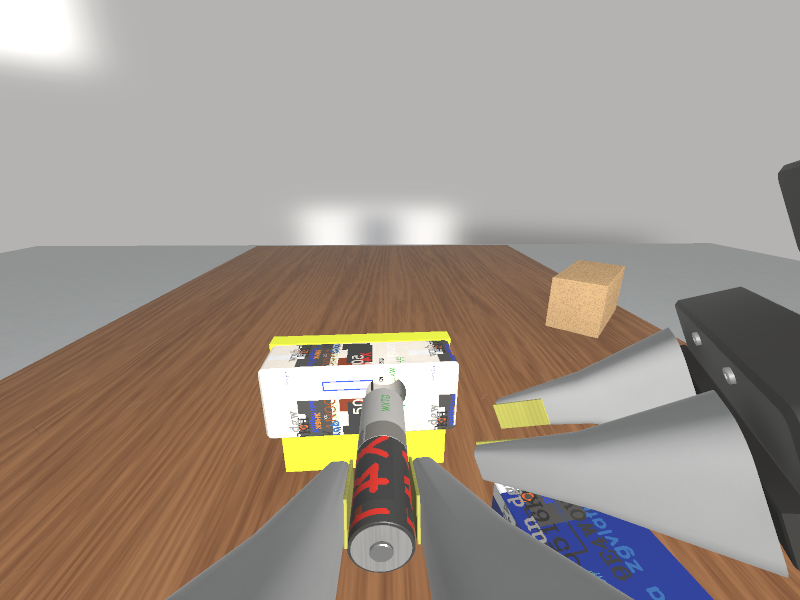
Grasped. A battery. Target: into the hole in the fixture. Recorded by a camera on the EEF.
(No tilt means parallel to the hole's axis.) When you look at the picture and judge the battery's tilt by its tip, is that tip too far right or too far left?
The tip is too far right.
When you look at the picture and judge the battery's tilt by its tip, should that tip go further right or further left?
The tip should go further left.
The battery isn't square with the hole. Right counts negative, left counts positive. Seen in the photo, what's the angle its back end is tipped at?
2°
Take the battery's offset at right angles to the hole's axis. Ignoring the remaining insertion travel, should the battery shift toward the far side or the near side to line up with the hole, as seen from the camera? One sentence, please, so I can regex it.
It should shift toward the far side.
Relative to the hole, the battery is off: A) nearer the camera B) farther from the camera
A
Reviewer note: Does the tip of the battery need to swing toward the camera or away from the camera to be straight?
The tip needs to swing 2° toward the camera.
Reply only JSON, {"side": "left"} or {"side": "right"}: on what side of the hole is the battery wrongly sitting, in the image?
{"side": "left"}
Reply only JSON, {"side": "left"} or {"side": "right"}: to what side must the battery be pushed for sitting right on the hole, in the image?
{"side": "right"}
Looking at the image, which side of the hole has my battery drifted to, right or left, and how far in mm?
Left, 1.9 mm
